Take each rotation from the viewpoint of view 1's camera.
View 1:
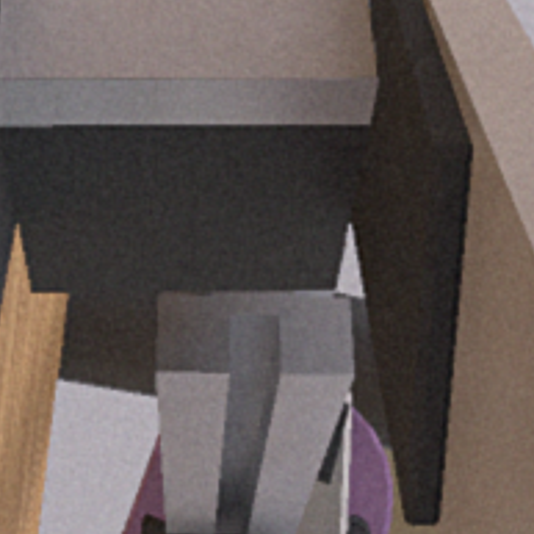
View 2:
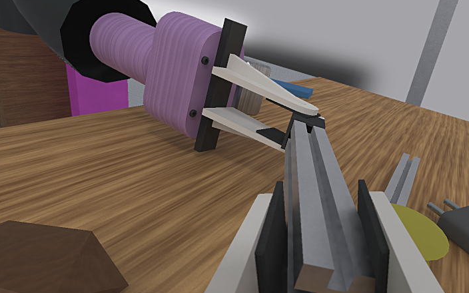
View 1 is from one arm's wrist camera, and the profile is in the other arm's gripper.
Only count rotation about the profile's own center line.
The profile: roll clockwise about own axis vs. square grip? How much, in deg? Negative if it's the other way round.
-20
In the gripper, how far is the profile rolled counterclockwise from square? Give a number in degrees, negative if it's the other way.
20
